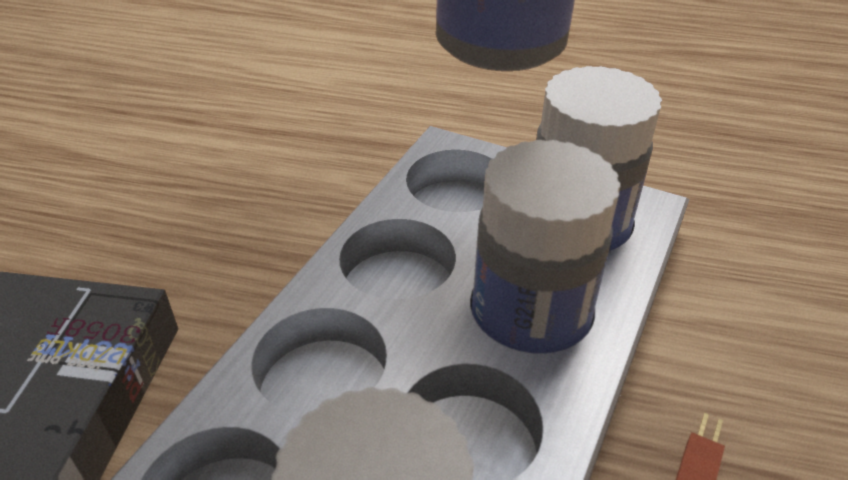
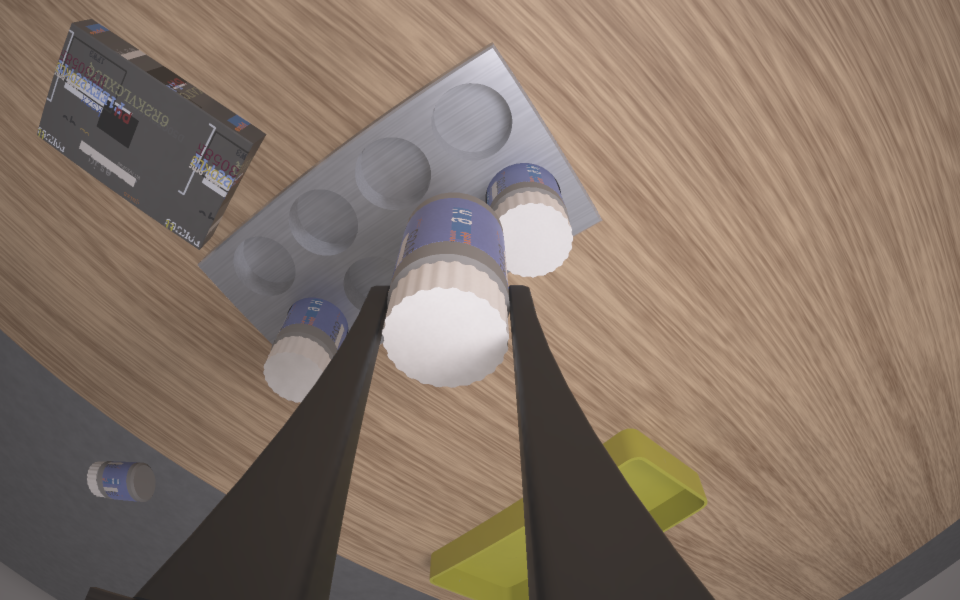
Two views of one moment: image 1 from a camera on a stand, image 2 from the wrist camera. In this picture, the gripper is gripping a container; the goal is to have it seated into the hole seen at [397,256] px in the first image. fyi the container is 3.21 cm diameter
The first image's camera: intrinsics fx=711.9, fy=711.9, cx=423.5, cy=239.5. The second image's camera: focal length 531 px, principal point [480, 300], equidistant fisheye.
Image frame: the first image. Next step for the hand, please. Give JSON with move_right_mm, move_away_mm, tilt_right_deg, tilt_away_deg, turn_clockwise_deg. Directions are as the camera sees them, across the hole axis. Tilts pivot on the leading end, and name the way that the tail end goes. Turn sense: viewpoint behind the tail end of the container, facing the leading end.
{"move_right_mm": -25.6, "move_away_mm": -14.5, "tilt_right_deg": -1, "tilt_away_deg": 1, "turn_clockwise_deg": 0}
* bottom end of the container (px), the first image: [500, 41]
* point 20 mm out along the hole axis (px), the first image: [396, 202]
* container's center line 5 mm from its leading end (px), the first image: [502, 22]
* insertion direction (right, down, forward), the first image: [0.00, 0.74, 0.67]
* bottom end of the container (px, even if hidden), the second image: [454, 235]
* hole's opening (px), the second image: [392, 174]
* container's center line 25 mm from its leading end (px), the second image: [451, 274]
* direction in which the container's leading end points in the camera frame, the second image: [0.00, -0.55, 0.83]
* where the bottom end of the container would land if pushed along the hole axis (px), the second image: [460, 176]
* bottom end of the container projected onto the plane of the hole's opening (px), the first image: [485, 226]
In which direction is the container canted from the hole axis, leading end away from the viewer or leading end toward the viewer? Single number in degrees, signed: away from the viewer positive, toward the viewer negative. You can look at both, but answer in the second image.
-1.4
